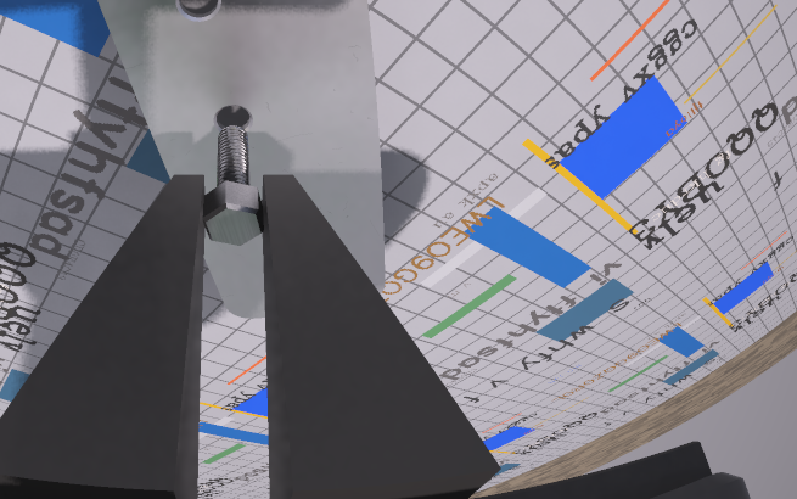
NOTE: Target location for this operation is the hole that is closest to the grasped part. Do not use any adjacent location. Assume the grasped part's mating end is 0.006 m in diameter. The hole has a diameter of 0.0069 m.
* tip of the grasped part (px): (233, 137)
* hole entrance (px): (233, 120)
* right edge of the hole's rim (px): (250, 120)
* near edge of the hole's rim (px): (233, 107)
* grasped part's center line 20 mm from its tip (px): (233, 212)
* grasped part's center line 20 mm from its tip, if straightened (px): (232, 212)
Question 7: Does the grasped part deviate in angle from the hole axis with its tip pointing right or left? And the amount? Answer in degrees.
0°
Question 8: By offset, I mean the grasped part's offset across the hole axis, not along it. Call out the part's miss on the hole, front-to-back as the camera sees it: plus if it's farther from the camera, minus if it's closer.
-0.7 mm
